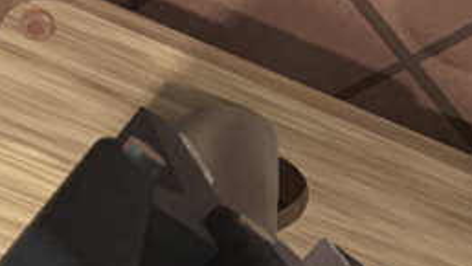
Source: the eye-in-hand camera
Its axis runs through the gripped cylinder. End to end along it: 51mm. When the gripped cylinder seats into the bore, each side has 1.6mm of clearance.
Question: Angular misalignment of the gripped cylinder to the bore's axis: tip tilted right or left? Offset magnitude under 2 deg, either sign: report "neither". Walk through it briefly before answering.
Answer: Tip at (222, 145)
10 mm back along its center line: (219, 186)
If it were straight, that would be at (219, 184)
The difference has a component of 0.0 px left
At about 6.17 px/mm, that's 0.0 / 6.17 = 0.0 mm
Its tail end leans asin(0.0 / 10) = 0° that way
Final answer: neither

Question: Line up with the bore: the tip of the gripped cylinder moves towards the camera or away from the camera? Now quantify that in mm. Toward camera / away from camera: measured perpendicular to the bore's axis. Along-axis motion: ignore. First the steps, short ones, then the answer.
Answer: Tip at (222, 145), bore at (245, 194)
Gap along the axis ≈ 0.5 mm
Pushed straight in, it lands at (222, 143)
Its miss has a component of 49.1 px towards the camera
Scale that way ≈ 4.21 px/mm
Offset = 49.1 / 4.21 = 11.7 mm
Final answer: away, 11.7 mm

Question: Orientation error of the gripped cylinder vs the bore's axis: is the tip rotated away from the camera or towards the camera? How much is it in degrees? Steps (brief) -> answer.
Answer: Tip at (222, 145)
10 mm back along its center line: (219, 186)
If it were straight, that would be at (219, 184)
The difference has a component of 1.8 px away from the camera
At about 4.42 px/mm, that's 1.8 / 4.42 = 0.4 mm
Its tail end leans asin(0.4 / 10) = 2° that way, so its tip points towards the camera
Final answer: towards, 2 deg

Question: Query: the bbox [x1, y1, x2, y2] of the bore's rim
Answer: [184, 148, 308, 236]

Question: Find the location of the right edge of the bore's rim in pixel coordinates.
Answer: (308, 198)

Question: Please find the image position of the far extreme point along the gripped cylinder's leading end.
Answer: (220, 183)

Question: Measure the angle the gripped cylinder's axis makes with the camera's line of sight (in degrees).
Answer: 43 deg

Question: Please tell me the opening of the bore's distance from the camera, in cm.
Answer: 18.2 cm
